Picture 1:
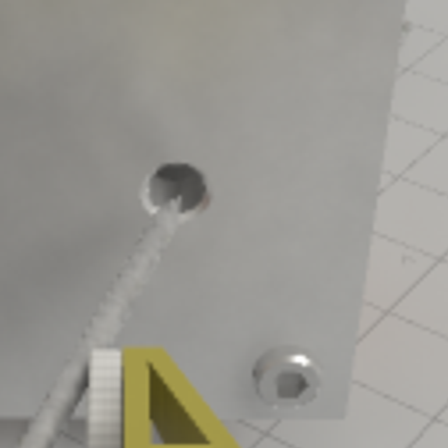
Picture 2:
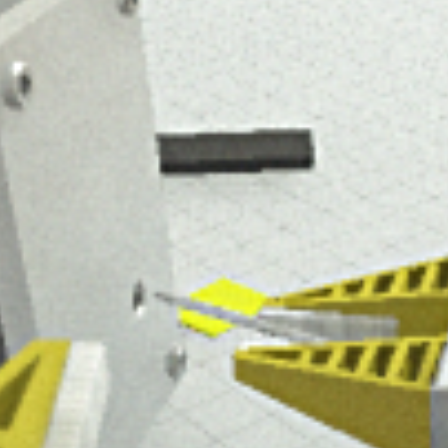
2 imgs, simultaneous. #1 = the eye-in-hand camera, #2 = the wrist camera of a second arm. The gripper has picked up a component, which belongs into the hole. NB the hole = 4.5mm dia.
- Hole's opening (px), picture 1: (176, 193)
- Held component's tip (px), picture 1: (178, 197)
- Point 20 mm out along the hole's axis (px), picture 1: (185, 362)
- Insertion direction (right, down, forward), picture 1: [0.00, -0.65, 0.76]
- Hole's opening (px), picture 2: (138, 299)
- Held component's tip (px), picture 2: (153, 293)
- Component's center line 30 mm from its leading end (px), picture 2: (307, 339)
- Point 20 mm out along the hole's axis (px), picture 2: (257, 309)
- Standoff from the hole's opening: 3 mm
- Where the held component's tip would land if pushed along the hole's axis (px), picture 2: (137, 292)
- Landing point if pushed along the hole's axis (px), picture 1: (177, 178)
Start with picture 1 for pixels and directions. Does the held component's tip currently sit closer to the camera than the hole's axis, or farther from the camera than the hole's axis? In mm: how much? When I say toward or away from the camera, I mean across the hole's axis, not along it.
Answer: Closer, 1 mm
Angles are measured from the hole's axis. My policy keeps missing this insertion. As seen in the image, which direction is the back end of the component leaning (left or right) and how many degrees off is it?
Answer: Left, 19 degrees
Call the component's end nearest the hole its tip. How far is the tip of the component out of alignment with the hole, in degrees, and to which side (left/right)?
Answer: 19 degrees, right
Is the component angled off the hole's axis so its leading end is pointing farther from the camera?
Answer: Yes
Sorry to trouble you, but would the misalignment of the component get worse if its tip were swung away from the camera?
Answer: Yes
